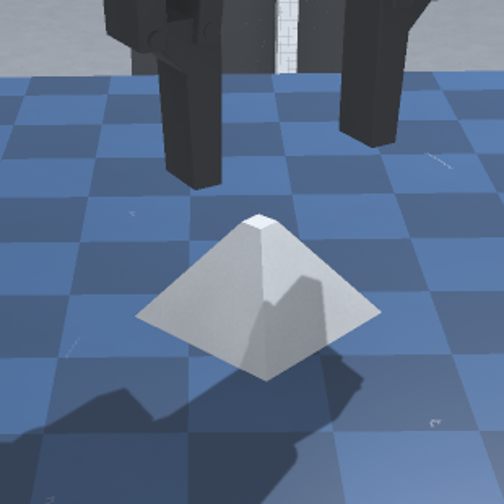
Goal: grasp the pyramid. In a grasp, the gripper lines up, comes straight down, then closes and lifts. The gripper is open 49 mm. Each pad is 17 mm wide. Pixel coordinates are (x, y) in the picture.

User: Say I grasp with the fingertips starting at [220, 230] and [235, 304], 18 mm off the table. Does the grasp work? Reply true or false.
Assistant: false
